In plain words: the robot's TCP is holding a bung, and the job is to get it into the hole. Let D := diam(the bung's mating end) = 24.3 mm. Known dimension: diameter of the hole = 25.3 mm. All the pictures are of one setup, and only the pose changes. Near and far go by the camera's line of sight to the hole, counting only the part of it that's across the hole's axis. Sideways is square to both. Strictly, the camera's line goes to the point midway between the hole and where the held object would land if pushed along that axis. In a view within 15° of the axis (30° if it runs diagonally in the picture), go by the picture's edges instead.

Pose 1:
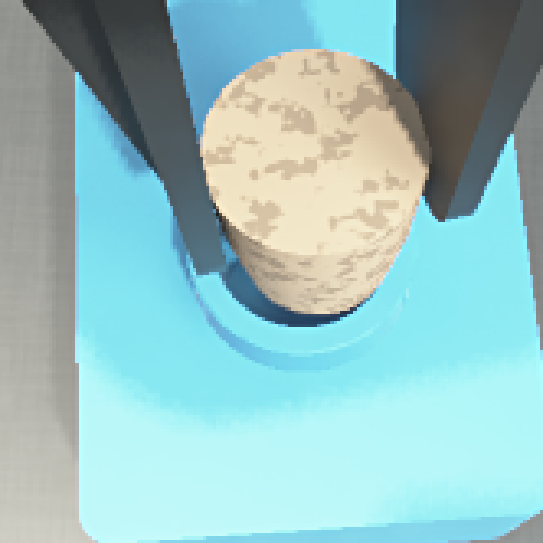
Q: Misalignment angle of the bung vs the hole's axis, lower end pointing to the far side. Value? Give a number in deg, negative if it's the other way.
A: -2
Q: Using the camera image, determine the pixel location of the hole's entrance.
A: [302, 242]
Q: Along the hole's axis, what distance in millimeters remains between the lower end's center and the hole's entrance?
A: 8 mm

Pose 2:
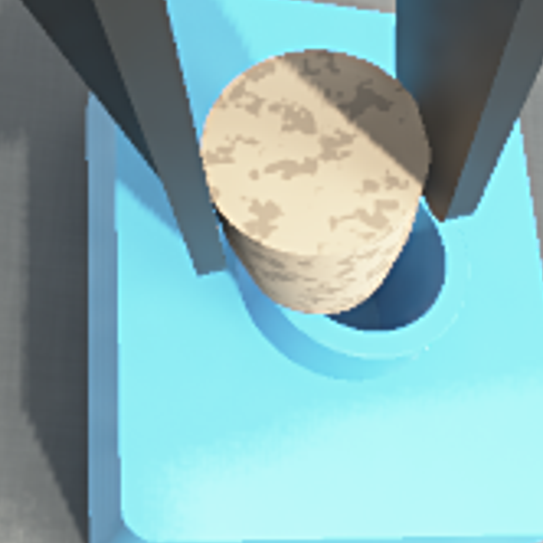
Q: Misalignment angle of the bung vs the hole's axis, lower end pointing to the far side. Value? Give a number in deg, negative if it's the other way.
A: +13
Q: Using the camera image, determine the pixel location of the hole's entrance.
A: [365, 249]
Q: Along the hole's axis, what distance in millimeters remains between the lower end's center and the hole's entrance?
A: 6 mm

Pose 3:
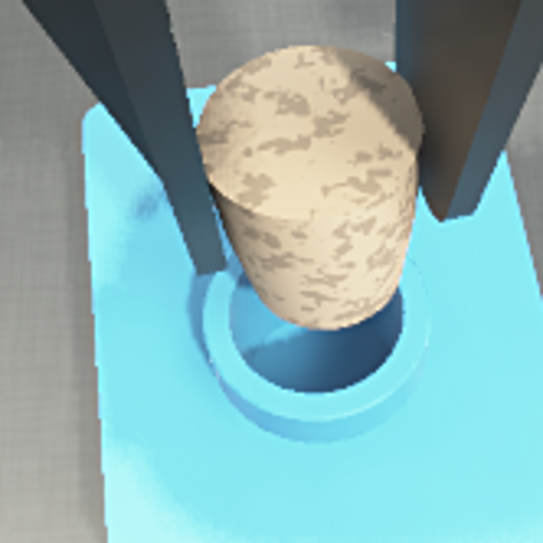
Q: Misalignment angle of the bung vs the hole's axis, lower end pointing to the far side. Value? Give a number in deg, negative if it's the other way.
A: -7
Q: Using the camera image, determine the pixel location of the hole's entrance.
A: [316, 311]
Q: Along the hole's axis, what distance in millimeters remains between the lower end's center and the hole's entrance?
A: 13 mm

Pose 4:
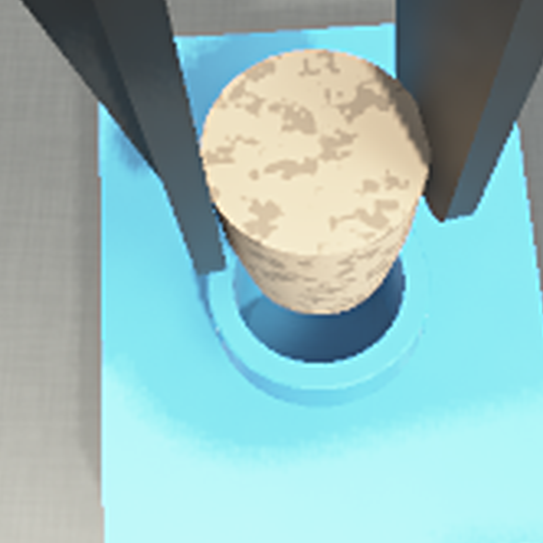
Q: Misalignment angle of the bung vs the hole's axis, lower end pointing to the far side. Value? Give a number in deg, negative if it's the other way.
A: 0
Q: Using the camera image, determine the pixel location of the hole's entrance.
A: [319, 281]
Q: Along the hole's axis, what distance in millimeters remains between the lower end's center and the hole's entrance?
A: 14 mm

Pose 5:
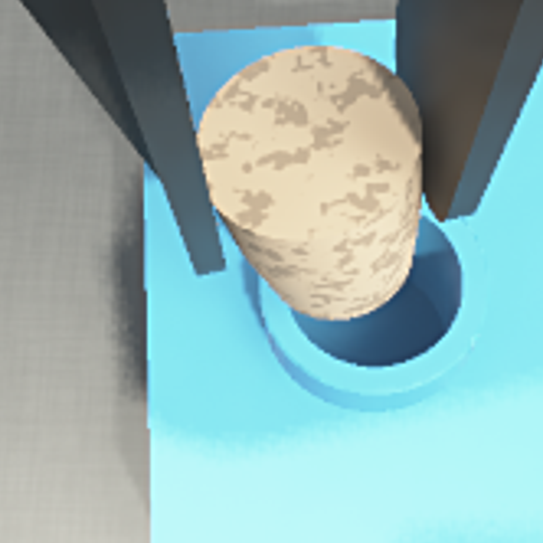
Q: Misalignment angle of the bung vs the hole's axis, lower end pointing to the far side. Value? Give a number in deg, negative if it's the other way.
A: -5
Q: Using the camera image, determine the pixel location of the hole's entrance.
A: [374, 281]
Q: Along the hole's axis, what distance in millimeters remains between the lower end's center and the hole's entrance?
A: 9 mm

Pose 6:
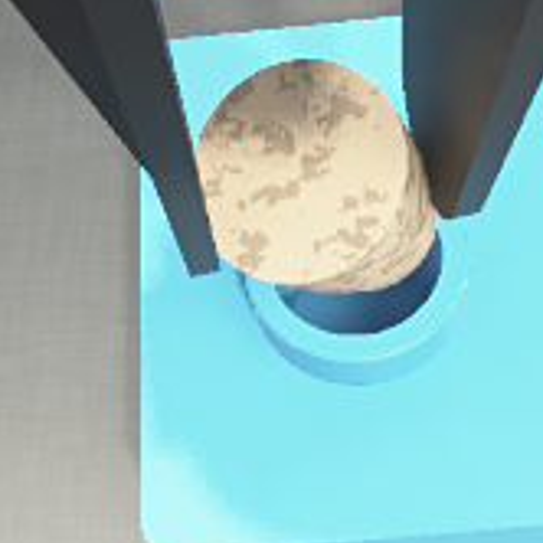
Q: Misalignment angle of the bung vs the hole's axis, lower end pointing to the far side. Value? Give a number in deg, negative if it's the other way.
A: +15
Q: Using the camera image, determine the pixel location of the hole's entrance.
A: [355, 255]
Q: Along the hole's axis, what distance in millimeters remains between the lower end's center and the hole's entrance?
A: 12 mm

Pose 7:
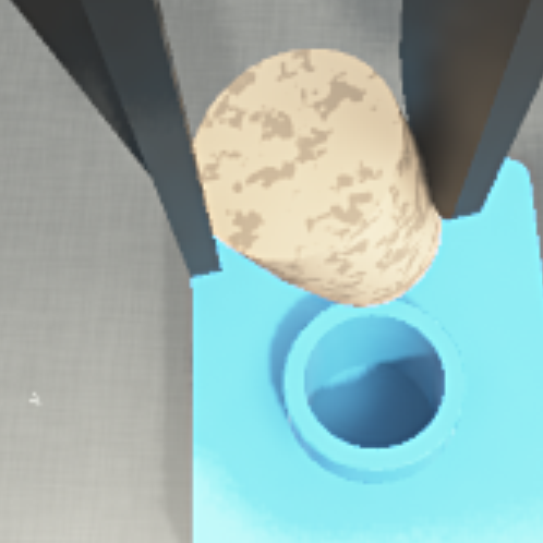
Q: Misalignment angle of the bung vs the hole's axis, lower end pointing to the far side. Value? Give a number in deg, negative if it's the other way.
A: +6
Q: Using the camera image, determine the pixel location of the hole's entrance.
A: [374, 380]
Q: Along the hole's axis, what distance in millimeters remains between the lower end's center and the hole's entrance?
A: 54 mm

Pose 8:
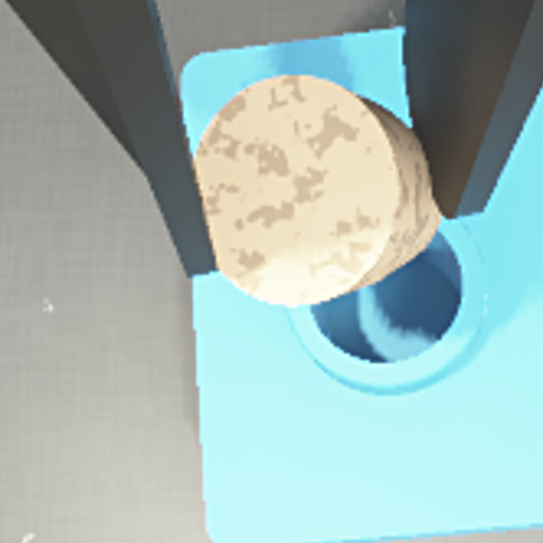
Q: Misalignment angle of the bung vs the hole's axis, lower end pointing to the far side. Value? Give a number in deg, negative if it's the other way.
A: +12
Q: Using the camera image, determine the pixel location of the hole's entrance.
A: [384, 286]
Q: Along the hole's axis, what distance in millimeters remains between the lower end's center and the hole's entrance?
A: Can't tell exactly from nearly end-on: roughly 16 to 35 mm. A side view would help.
